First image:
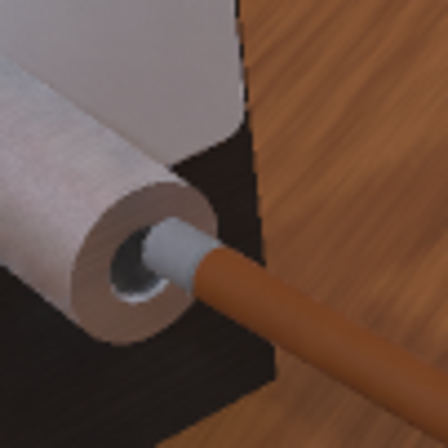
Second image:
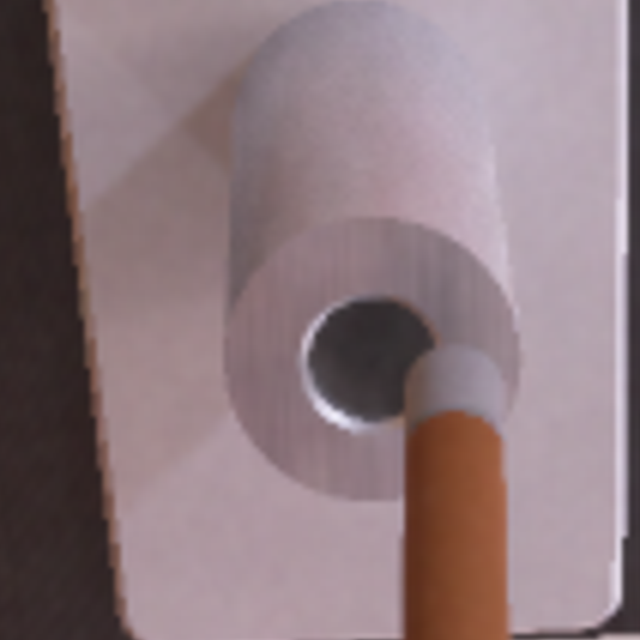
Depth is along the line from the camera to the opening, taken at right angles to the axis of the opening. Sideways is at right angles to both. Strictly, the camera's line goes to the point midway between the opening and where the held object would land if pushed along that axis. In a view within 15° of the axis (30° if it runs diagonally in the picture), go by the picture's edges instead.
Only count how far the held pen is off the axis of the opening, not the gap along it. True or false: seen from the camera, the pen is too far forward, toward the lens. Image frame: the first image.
True
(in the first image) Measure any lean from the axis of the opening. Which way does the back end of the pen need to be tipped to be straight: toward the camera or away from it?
The back end needs to be tipped toward the camera.
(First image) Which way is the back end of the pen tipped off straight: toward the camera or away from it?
The back end is tipped away from the camera.
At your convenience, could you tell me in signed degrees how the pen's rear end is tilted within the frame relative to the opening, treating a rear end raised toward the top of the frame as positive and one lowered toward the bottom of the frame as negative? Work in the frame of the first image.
+5°
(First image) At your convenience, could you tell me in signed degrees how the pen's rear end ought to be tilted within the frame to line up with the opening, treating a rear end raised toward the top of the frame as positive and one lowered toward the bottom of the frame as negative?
-5°
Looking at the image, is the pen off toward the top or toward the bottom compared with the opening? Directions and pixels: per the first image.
It's off toward the top of the image.
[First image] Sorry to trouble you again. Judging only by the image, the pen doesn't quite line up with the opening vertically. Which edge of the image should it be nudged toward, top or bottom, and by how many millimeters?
Bottom, 3.1 mm
